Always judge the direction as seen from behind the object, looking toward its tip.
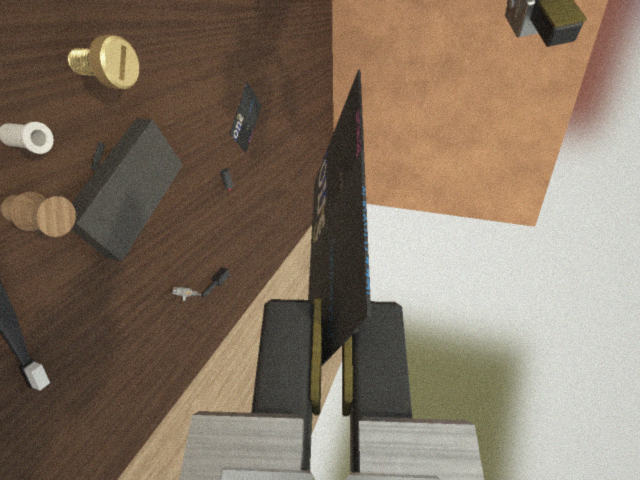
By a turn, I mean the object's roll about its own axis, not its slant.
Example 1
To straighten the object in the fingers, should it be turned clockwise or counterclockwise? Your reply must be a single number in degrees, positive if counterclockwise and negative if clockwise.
17

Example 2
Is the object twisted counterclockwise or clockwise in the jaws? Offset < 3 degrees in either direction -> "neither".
clockwise

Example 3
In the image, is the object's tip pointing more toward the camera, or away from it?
away
